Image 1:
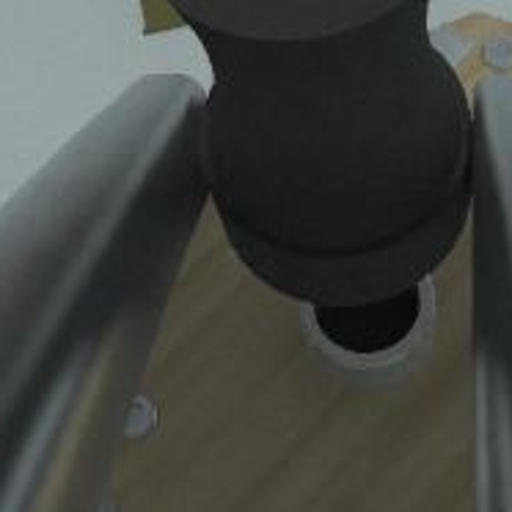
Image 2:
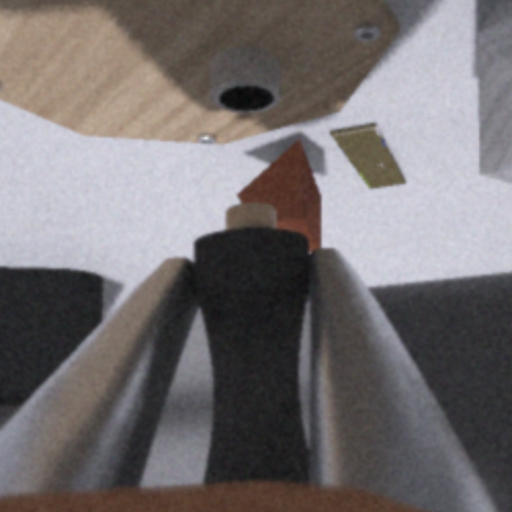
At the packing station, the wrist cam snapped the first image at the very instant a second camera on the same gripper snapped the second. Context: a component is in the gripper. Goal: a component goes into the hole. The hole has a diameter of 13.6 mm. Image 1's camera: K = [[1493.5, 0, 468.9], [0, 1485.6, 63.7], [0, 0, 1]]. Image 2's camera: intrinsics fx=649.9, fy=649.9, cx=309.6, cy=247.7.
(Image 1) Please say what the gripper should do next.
It's lined up and straight, so push it straight in.
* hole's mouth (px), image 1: (366, 301)
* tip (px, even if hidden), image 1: (350, 215)
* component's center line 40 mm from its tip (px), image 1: (318, 36)
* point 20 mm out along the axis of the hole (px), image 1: (356, 243)
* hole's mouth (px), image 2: (246, 98)
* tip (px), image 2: (250, 210)
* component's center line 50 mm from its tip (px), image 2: (258, 431)
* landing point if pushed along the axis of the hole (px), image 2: (246, 98)
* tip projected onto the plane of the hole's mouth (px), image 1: (366, 302)
